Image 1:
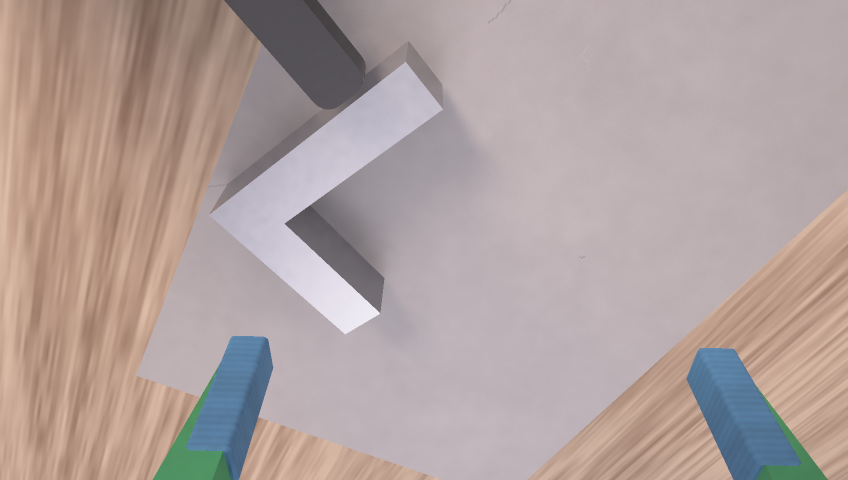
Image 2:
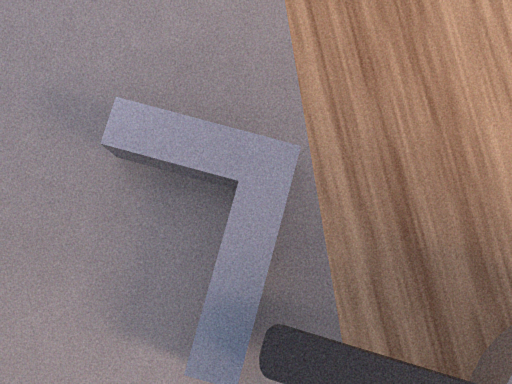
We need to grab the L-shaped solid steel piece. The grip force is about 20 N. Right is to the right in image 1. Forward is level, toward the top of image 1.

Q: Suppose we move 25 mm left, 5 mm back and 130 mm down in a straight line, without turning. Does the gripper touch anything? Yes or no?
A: No
